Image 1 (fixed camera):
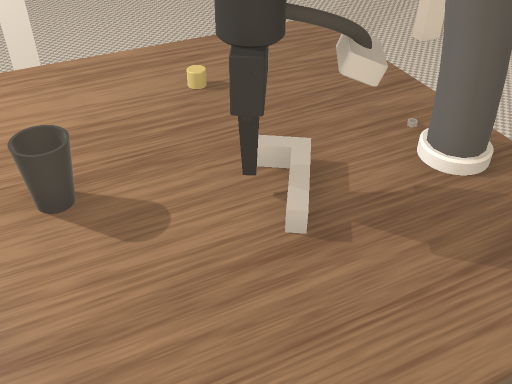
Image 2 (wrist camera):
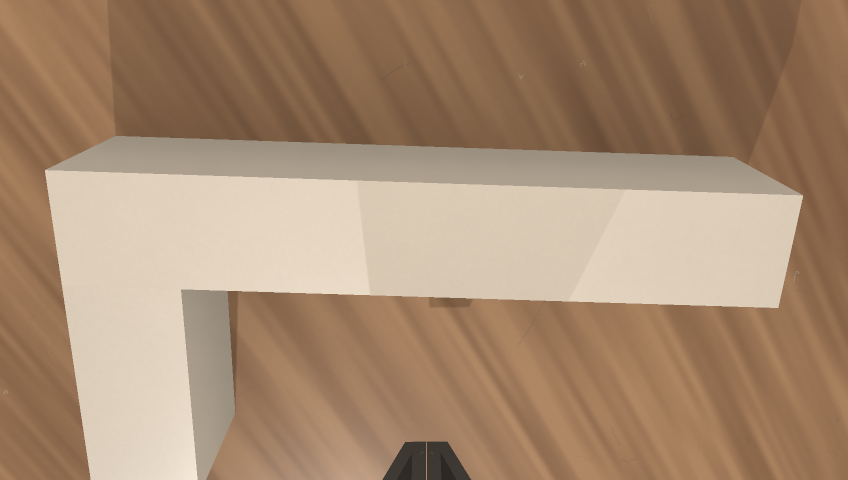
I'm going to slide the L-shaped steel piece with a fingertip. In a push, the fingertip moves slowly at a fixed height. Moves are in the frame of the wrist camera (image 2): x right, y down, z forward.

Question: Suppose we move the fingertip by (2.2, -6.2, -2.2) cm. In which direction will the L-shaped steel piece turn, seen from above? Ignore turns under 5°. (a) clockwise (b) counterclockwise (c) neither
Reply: b
